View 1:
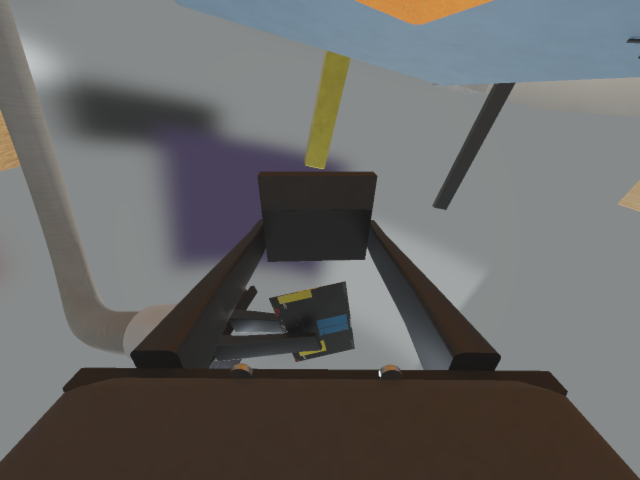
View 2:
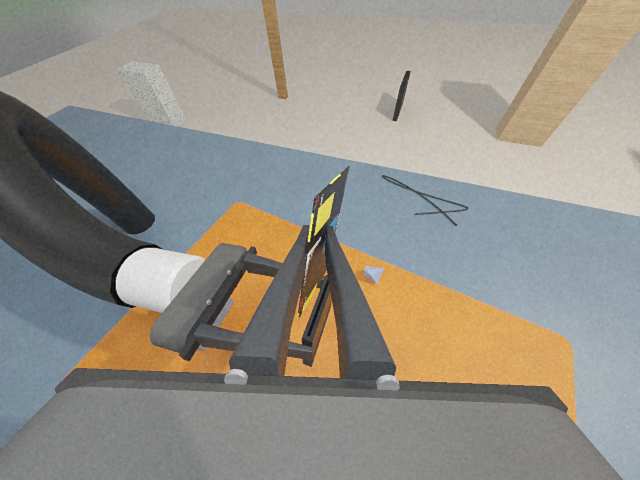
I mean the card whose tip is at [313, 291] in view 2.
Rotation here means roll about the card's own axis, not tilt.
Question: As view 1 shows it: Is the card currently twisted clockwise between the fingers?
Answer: No

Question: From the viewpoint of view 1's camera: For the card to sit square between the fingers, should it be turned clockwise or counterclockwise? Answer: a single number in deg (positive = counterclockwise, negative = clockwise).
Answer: -21

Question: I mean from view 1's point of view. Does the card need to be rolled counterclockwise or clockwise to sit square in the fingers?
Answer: Clockwise
